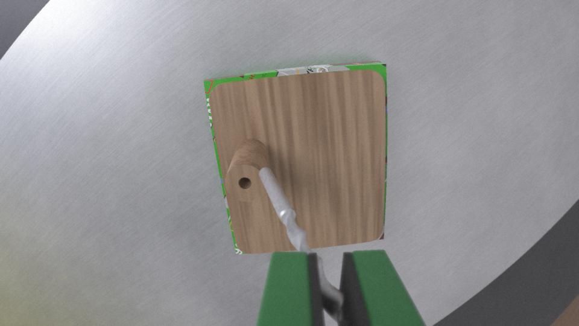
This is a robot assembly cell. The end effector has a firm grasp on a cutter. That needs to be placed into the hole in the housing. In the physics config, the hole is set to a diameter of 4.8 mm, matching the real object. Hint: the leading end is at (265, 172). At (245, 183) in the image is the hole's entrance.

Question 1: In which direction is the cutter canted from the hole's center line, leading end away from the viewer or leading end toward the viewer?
Away

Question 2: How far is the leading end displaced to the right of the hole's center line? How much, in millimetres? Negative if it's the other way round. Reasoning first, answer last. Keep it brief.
Leading end at (265, 172), hole at (245, 183)
Gap along the axis ≈ 7.6 mm
Pushed straight in, it lands at (266, 164)
Its miss has a component of 17.6 px to the right
Scale that way ≈ 2.7 px/mm
Offset = 17.6 / 2.7 = 6.5 mm
Answer: +6.5

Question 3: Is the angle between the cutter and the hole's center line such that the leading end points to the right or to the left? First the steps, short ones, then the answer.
Leading end at (265, 172)
50 mm back along its center line: (310, 259)
If it were straight, that would be at (255, 268)
The difference has a component of 52.5 px to the right
At about 4.72 px/mm, that's 52.5 / 4.72 = 11.1 mm
Its rear end leans asin(11.1 / 50) = 13° that way, so its leading end points to the left
Answer: Left

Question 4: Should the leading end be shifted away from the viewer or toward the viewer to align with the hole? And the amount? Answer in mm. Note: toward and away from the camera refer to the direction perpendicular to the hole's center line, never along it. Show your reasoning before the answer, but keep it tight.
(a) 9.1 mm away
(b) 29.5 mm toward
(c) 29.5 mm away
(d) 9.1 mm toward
Leading end at (265, 172), hole at (245, 183)
Gap along the axis ≈ 7.6 mm
Pushed straight in, it lands at (266, 164)
Its miss has a component of 22.4 px toward the viewer
Scale that way ≈ 2.46 px/mm
Offset = 22.4 / 2.46 = 9.1 mm
Answer: a

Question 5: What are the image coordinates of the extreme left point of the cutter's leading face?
(260, 172)

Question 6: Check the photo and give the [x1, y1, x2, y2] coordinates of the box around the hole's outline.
[238, 177, 251, 189]

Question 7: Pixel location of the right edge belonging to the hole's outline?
(251, 184)

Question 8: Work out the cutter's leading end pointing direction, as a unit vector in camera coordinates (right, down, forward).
[-0.26, -0.34, 0.90]

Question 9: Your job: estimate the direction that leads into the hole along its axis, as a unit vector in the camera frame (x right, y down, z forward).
[-0.03, -0.37, 0.93]
